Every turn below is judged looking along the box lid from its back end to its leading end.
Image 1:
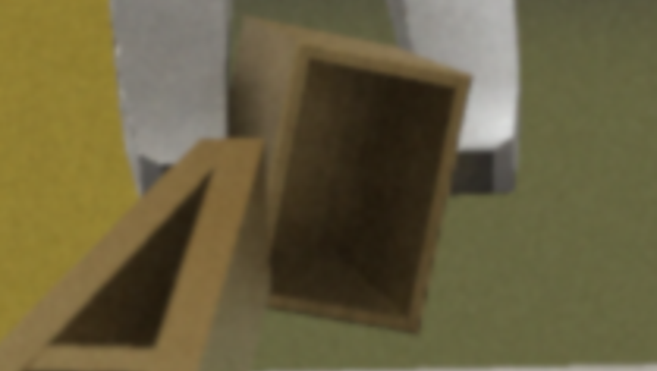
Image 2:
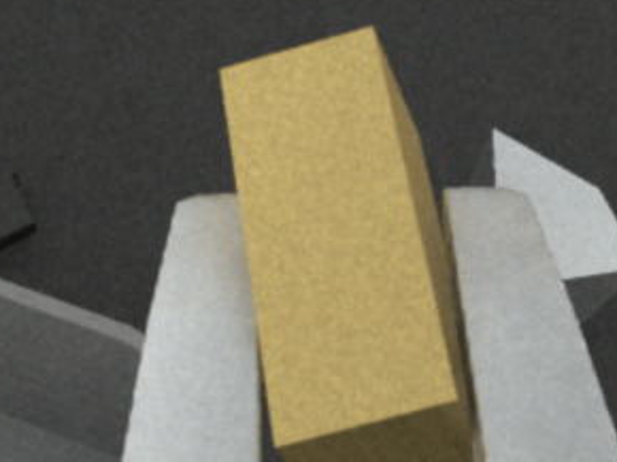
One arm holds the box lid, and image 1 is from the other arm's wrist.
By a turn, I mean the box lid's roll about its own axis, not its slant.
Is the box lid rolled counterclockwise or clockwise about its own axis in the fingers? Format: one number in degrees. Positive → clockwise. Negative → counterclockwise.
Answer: -14

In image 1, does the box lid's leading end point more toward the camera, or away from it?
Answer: toward
